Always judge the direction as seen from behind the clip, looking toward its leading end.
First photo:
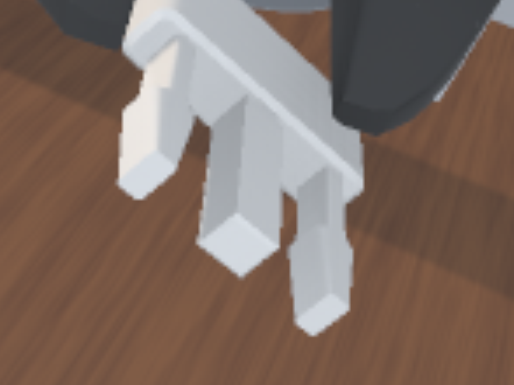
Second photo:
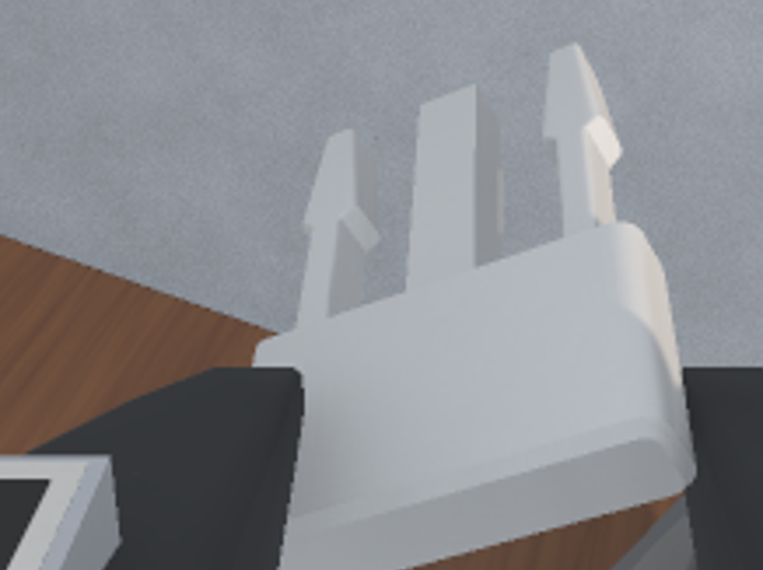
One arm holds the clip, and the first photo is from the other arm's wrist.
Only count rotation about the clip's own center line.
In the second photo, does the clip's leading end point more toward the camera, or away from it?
away
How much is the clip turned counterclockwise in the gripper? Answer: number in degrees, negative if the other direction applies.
25.6
